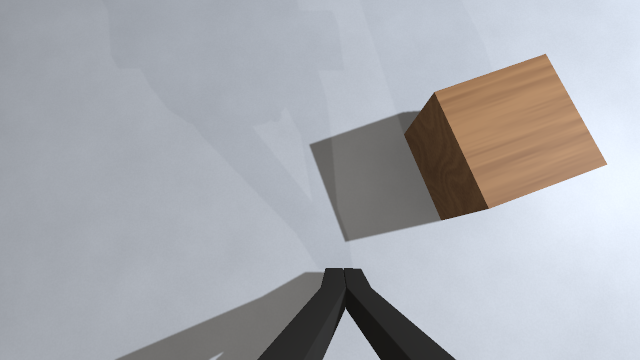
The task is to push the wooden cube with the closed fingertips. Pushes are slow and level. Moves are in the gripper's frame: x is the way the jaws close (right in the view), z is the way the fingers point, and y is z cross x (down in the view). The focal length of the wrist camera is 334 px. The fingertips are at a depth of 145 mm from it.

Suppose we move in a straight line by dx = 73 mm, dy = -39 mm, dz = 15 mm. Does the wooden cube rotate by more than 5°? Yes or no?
Yes
